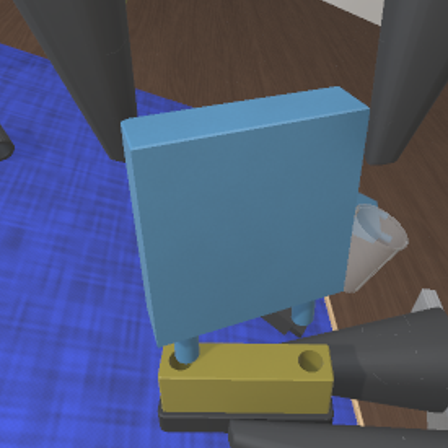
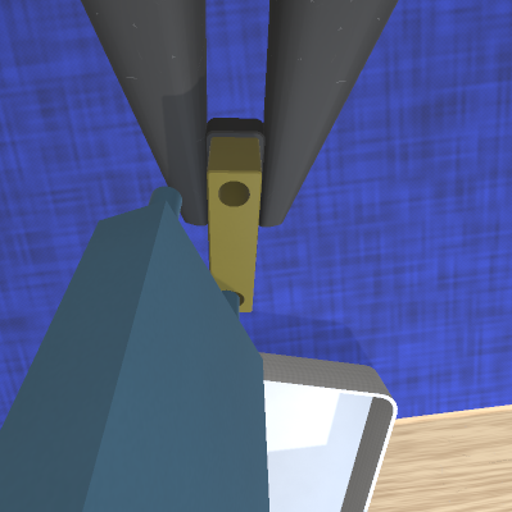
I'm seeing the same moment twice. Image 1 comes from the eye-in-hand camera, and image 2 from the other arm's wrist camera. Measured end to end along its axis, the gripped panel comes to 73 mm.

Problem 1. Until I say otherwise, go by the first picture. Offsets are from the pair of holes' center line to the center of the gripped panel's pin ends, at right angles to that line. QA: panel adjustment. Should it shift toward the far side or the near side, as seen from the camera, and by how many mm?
Near side, 8.1 mm
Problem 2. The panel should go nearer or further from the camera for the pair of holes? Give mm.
Nearer, 8.1 mm.
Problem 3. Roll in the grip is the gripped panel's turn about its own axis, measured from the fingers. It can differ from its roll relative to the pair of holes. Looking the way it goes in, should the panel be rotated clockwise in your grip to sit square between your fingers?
Yes
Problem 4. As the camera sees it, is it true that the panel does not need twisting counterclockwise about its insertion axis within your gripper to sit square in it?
Yes
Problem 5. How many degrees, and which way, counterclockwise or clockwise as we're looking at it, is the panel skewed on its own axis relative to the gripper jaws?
22 degrees counterclockwise
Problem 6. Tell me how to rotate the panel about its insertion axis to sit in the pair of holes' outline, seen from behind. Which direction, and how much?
Clockwise, 22 degrees
